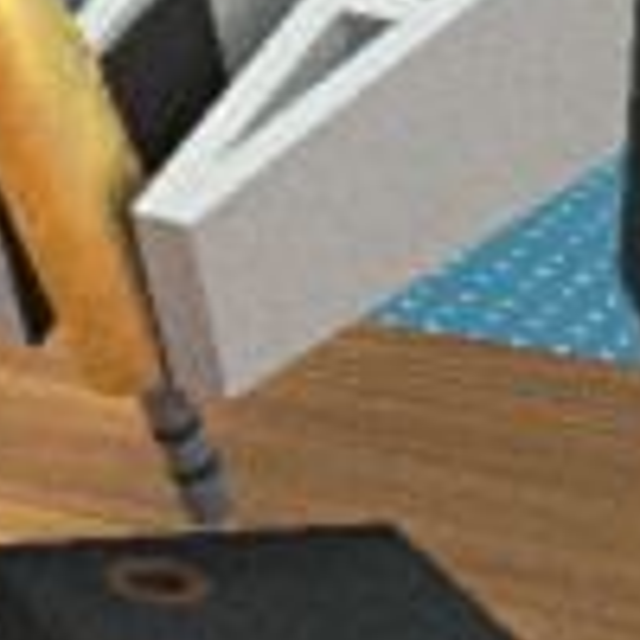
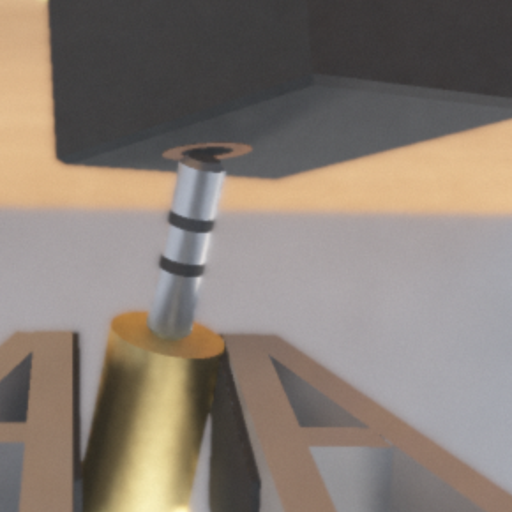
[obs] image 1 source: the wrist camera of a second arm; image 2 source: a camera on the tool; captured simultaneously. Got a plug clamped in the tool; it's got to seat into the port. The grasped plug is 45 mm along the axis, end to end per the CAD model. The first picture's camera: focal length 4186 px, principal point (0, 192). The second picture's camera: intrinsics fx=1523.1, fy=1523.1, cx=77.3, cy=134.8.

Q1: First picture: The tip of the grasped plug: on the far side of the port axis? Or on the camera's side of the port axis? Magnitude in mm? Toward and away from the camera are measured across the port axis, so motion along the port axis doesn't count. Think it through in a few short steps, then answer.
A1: The first picture: tip at (216, 515), port at (157, 581)
The second picture: tip at (204, 158), port at (207, 151)
Let g be the gap along the axis, d the offset away from the first picture's camera, and s the offset to the right in the first picture
s ≈ 3.4 mm
In the first picture it looks 4.8 mm out along the axis: 0.92 g + 0.39 d = 4.8
In the second picture it looks 0.5 mm out along the axis: 0.98 g - 0.17 d - 0.08 s = 0.5
Solving: g = 2.1 mm, d = 7.4 mm
Answer: Far side, 7.4 mm
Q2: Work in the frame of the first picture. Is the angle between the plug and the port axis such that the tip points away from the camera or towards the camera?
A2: Away
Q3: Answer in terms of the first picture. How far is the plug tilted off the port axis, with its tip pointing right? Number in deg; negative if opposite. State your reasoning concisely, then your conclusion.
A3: Tip at (216, 515)
30 mm back along its center line: (61, 158)
If it were straight, that would be at (265, 90)
The difference has a component of 193.8 px left
At about 15.51 px/mm, that's 193.8 / 15.51 = 12.5 mm
Its back end leans asin(12.5 / 30) = 25° that way, so its tip points right
Answer: 25
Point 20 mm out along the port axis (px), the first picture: (189, 295)
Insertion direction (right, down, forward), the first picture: [-0.09, 0.95, 0.31]
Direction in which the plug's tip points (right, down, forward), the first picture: [0.35, 0.80, 0.49]
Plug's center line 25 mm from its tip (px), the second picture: (139, 464)
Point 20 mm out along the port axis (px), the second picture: (224, 408)
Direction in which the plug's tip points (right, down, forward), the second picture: [0.18, -0.95, -0.25]
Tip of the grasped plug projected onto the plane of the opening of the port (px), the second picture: (202, 130)
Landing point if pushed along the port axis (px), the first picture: (212, 544)
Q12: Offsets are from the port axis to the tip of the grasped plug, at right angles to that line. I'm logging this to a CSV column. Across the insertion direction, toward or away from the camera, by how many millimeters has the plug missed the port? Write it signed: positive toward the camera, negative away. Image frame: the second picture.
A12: 8.3
